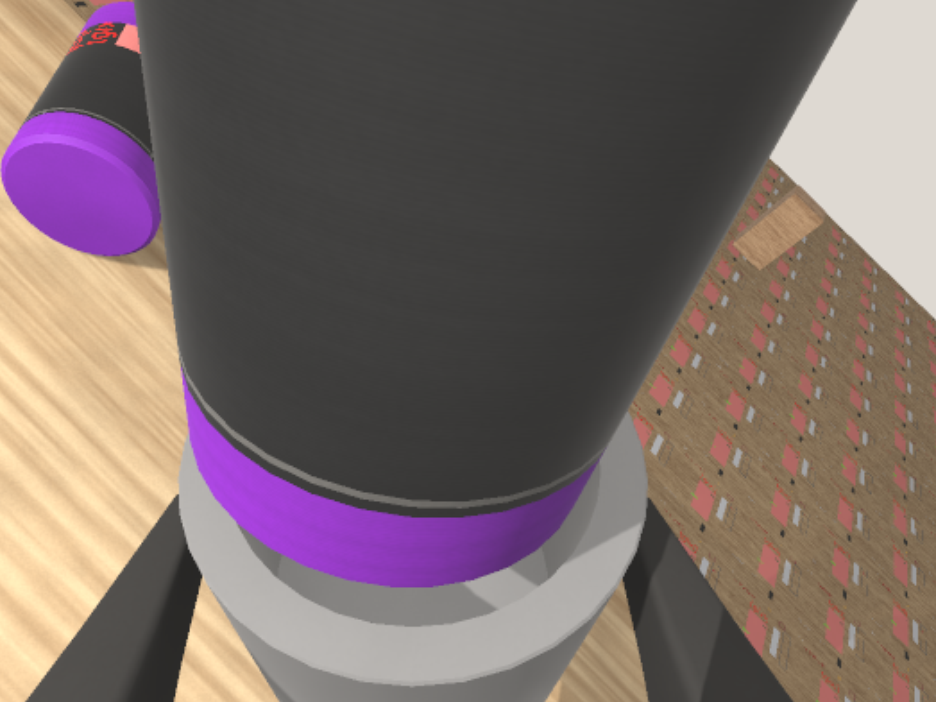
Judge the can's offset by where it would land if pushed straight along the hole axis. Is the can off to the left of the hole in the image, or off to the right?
It's off to the left.
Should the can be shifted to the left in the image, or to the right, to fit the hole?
It should be shifted to the right.
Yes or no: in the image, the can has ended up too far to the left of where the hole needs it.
Yes
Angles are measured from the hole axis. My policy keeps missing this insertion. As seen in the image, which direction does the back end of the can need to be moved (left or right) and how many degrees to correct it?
Left, 9 degrees
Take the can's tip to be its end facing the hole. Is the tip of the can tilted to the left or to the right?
The tip is tilted to the left.
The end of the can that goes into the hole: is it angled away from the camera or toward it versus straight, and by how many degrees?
Toward the camera, 7°
